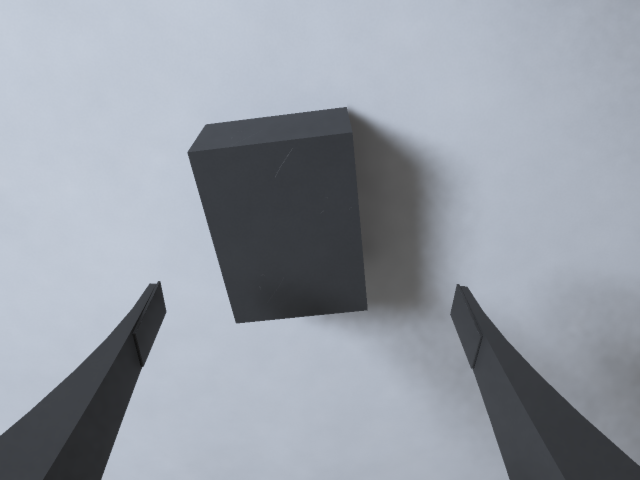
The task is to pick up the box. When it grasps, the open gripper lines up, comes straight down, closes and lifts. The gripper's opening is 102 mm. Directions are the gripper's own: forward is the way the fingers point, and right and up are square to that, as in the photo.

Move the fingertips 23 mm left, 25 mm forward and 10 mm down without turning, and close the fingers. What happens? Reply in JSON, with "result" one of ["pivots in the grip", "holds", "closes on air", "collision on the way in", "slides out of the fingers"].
{"result": "closes on air"}
